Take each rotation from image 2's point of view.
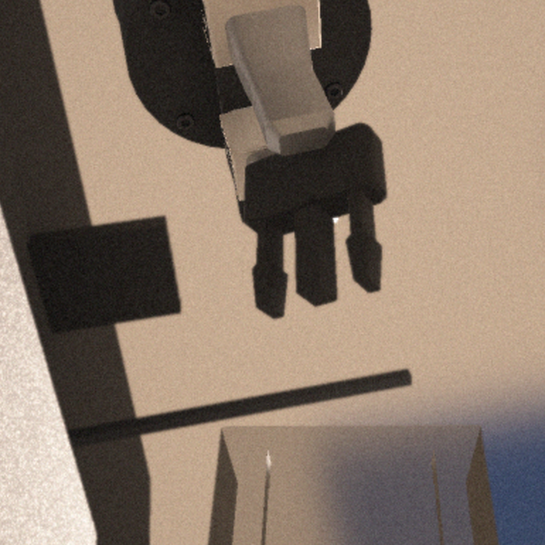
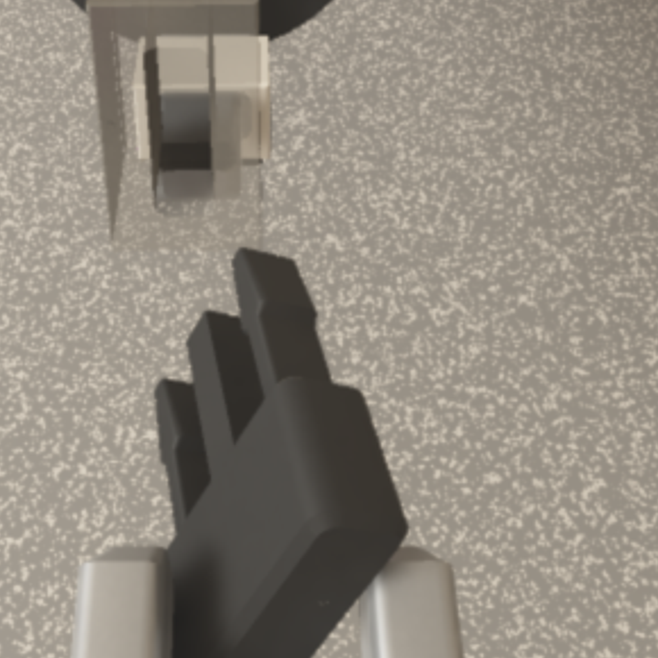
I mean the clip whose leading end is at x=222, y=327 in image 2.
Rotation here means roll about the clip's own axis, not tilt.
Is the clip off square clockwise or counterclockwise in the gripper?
clockwise
